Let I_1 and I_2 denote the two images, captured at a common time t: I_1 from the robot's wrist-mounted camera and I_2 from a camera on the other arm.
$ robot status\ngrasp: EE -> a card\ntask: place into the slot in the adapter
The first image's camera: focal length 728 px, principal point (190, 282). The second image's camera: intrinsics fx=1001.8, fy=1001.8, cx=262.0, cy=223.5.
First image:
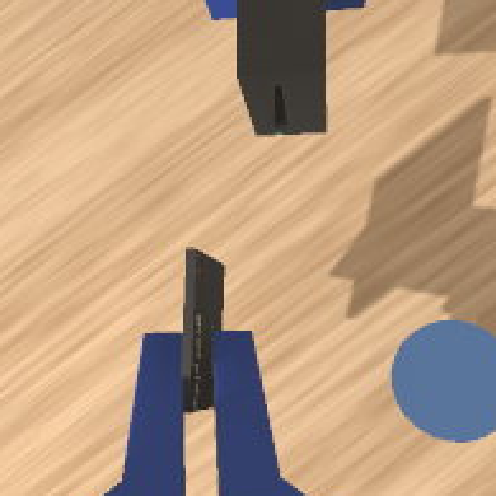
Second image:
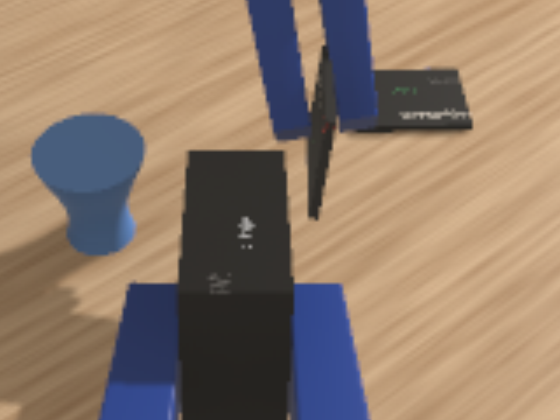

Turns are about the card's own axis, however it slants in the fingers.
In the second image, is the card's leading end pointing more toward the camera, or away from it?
toward
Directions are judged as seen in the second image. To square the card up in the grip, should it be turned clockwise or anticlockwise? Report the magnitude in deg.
anticlockwise, 16 degrees
